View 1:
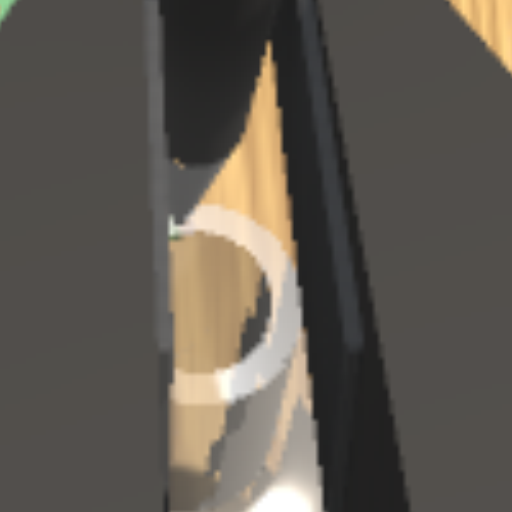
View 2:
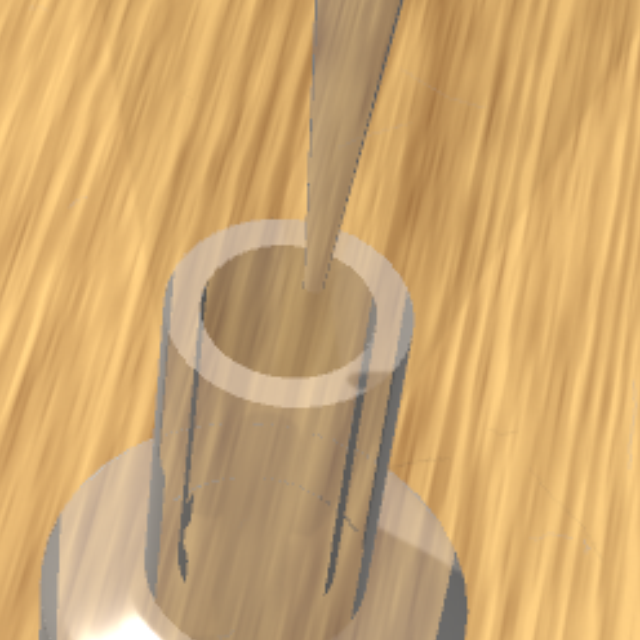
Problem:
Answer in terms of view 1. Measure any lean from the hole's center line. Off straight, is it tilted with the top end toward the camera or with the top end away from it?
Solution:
Top toward
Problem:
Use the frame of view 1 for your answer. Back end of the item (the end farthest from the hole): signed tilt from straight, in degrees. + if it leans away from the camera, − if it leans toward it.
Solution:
-11°
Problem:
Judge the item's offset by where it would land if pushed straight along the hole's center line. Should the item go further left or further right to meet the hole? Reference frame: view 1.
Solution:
right
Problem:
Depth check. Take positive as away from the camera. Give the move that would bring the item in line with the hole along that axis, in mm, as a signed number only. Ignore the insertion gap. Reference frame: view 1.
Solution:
-4.3
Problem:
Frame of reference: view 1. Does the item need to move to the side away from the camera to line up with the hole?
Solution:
No
